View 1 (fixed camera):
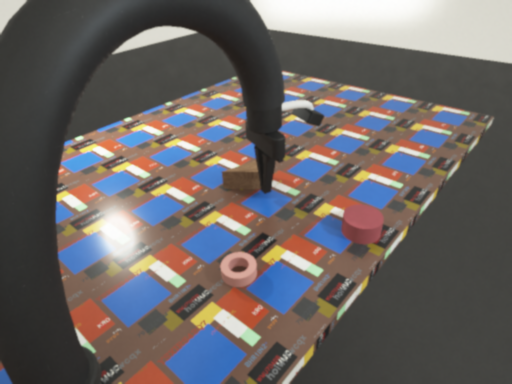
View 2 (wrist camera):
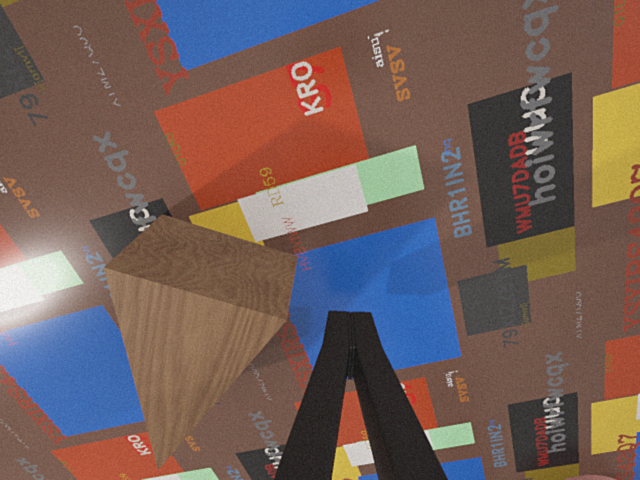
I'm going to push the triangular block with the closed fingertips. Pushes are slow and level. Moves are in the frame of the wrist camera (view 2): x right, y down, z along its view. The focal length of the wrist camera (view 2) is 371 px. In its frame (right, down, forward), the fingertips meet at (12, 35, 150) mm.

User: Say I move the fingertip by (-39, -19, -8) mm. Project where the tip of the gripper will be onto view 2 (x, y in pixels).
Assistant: (249, 281)

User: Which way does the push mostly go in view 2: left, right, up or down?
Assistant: left

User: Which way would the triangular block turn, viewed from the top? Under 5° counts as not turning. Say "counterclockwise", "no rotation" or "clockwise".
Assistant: counterclockwise
